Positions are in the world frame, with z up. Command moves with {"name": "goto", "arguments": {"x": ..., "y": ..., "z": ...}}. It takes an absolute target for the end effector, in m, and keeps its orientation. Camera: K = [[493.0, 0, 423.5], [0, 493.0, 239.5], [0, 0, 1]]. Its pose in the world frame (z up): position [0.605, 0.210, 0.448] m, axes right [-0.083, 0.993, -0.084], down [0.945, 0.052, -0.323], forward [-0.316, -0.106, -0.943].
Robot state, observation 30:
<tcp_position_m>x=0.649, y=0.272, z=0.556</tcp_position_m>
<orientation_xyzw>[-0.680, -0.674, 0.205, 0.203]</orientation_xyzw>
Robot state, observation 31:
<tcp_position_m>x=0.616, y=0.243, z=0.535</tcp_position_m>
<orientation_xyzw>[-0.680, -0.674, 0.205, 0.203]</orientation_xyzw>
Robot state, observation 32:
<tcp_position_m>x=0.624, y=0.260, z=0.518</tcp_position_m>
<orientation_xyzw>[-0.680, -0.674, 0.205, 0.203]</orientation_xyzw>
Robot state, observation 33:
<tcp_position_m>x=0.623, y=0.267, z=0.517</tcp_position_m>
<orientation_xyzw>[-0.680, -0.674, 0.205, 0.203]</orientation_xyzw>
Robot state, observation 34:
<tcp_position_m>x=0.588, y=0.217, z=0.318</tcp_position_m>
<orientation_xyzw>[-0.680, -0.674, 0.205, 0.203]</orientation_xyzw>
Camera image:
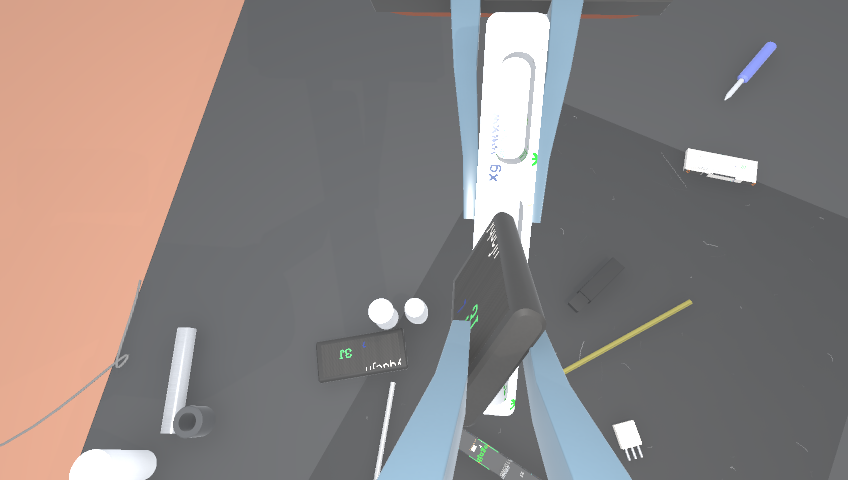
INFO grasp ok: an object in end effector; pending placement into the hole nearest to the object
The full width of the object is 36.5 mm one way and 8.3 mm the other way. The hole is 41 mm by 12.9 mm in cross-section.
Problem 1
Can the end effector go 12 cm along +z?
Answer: {"name": "goto", "arguments": {"x": 0.588, "y": 0.217, "z": 0.438}}
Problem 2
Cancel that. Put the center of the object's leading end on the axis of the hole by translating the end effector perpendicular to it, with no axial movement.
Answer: {"name": "goto", "arguments": {"x": 0.588, "y": 0.226, "z": 0.318}}
